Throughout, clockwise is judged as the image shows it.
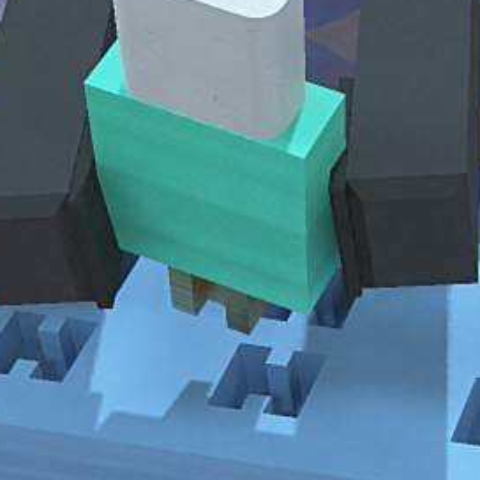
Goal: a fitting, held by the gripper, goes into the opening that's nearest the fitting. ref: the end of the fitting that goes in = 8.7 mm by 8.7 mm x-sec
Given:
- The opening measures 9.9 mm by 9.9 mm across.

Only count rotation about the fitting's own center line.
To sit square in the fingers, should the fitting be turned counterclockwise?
yes
